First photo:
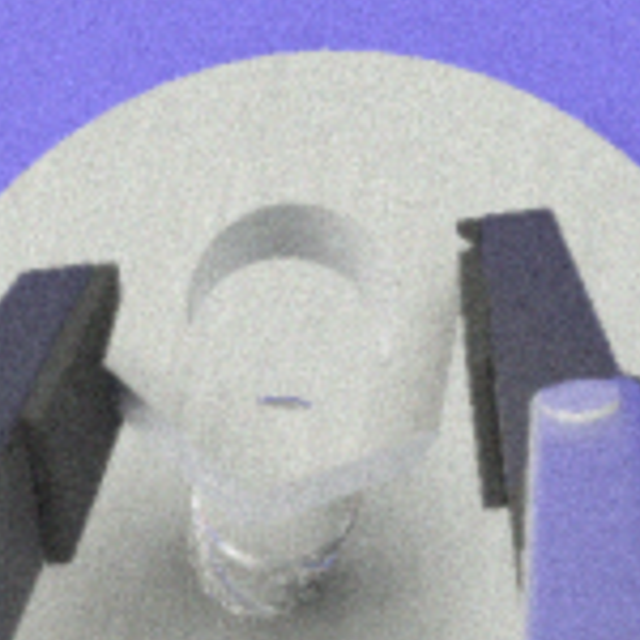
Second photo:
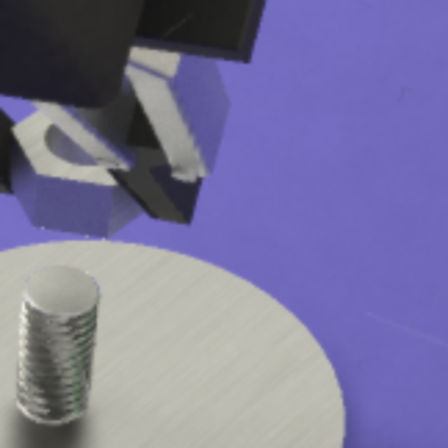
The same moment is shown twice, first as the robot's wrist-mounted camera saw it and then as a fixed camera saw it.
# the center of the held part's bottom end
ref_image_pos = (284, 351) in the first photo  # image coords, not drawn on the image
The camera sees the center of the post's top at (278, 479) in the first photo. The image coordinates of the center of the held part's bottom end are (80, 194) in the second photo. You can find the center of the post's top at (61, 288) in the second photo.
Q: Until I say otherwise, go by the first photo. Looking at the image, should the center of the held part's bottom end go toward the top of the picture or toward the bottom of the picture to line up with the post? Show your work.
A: Bottom at (284, 351), post at (278, 479)
Gap along the axis ≈ 20.2 mm
Pushed straight on, it lands at (272, 409)
Its miss has a component of 68.9 px toward the top of the picture
Scale that way ≈ 11.0 px/mm
Offset = 68.9 / 11.0 = 6.3 mm
=> down
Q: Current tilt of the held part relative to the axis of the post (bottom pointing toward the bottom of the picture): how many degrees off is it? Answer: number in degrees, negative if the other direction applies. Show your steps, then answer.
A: Bottom at (284, 351)
10 mm back along its center line: (291, 316)
If it were straight, that would be at (291, 317)
The difference has a component of 1.1 px toward the top of the picture
At about 12.46 px/mm, that's 1.1 / 12.46 = 0.1 mm
Its back end leans asin(0.1 / 10) = 1° that way, so its bottom points toward the bottom of the picture
=> 1
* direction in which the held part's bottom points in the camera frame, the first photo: [-0.17, 0.48, 0.86]
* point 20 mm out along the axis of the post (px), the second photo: (68, 213)
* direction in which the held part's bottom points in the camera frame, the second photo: [-0.08, 0.76, 0.64]
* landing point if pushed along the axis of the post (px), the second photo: (73, 270)
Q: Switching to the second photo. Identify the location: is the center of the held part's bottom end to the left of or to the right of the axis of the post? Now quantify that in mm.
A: 2.0 mm right
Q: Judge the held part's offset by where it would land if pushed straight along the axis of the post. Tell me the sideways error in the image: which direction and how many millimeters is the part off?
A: Right, 2.0 mm
